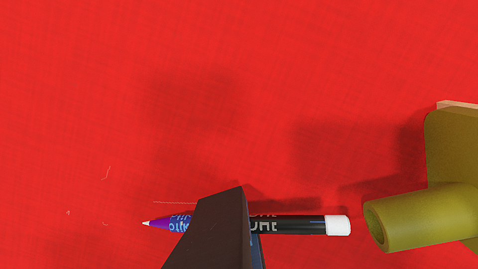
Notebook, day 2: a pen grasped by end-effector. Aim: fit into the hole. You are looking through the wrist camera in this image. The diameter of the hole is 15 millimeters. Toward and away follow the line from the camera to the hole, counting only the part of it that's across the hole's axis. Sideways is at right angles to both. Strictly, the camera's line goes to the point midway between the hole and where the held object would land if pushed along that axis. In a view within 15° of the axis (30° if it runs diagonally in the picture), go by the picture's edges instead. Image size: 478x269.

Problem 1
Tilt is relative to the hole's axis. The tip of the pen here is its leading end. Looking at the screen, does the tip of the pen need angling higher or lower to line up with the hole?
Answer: Higher
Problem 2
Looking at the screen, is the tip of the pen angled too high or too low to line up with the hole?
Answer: Too low
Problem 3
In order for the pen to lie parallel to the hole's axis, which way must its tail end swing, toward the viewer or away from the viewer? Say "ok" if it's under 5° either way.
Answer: ok
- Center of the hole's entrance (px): [374, 226]
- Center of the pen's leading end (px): [348, 225]
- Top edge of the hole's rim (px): [367, 209]
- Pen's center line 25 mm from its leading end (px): [291, 224]
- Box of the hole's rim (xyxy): [366, 209, 384, 244]
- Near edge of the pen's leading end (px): [350, 224]
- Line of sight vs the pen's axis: 79°
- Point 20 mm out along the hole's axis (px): [330, 235]
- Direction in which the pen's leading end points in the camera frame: [0.98, -0.07, -0.20]
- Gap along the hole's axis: 11.1 mm
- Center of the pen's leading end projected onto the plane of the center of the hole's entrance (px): [373, 220]
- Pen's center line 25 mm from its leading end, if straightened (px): [293, 236]
